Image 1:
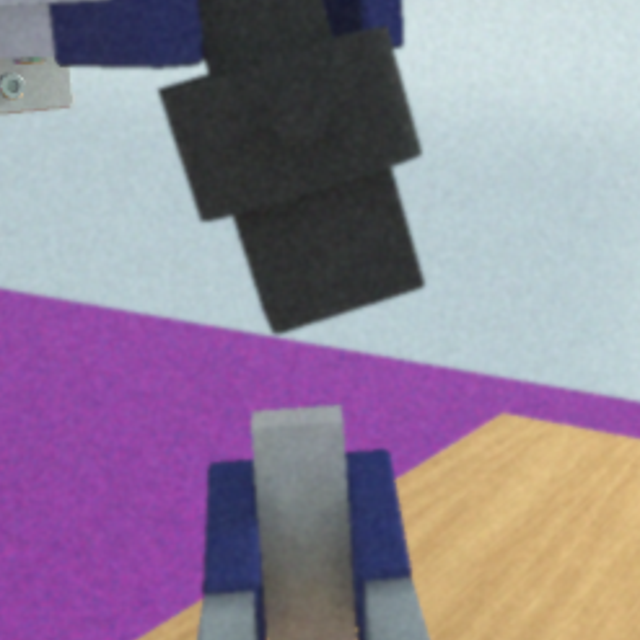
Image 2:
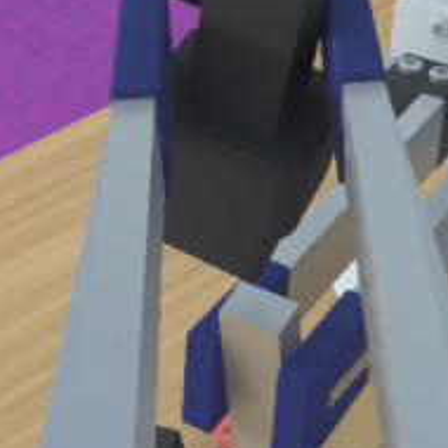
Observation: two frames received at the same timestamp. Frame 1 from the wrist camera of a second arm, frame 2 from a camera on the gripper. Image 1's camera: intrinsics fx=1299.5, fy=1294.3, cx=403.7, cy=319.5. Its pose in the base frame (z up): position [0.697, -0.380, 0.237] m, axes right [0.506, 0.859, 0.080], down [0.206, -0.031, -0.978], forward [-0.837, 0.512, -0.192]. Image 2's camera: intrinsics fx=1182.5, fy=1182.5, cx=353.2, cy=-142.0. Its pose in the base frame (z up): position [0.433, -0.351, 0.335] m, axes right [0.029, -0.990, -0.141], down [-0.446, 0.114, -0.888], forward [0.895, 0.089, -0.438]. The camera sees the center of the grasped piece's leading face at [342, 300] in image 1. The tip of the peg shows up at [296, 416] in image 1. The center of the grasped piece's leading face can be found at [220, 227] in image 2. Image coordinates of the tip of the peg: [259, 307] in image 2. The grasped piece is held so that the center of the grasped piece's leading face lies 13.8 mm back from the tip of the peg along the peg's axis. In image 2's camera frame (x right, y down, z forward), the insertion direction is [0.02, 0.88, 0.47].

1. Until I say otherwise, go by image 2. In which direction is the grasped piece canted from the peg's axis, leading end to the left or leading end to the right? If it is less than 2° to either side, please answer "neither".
left
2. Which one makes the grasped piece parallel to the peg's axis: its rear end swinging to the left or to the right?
left
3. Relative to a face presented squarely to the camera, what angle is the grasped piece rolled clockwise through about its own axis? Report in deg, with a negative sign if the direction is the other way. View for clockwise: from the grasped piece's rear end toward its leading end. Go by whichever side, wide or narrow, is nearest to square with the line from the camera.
17
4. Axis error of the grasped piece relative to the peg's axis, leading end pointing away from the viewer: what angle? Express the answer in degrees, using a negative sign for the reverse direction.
7
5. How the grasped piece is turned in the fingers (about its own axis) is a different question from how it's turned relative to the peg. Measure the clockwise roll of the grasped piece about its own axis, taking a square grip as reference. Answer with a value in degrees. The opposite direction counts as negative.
28
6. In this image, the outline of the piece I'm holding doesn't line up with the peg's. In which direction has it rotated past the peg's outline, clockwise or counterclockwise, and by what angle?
Counterclockwise, 6°.
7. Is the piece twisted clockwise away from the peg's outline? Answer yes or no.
No
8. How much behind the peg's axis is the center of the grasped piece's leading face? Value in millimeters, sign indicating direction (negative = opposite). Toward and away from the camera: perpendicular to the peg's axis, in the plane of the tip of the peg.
4
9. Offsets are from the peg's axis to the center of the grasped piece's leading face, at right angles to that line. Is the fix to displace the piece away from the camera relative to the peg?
No
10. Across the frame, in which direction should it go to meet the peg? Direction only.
right
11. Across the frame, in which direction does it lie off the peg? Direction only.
left
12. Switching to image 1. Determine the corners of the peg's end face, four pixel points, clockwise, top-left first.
[252, 411], [340, 405], [343, 421], [251, 428]
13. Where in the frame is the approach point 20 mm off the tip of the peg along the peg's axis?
[285, 250]
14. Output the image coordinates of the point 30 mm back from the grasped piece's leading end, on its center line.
[264, 46]
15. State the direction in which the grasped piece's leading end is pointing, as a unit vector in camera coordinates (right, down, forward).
[0.27, 0.93, 0.25]
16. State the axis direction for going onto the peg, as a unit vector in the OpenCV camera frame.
[0.05, 0.97, 0.23]
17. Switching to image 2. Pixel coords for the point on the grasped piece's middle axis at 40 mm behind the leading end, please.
[261, 32]
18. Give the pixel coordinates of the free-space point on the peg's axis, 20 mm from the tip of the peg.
[251, 211]
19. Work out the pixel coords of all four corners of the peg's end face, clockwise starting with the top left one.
[240, 280], [299, 303], [278, 335], [218, 311]
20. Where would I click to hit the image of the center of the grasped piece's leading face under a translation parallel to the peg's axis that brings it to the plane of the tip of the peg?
[226, 292]
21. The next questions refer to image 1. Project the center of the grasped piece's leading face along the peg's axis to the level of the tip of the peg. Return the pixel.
[348, 413]
